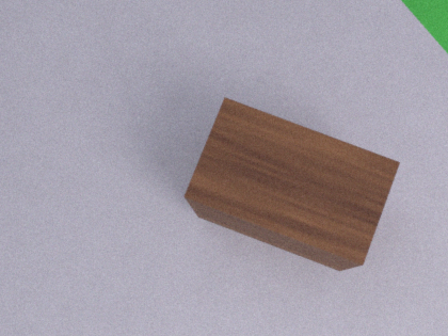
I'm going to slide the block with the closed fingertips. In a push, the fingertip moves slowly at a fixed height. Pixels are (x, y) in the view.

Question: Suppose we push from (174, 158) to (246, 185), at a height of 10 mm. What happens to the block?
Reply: It slides along with almost no turn.
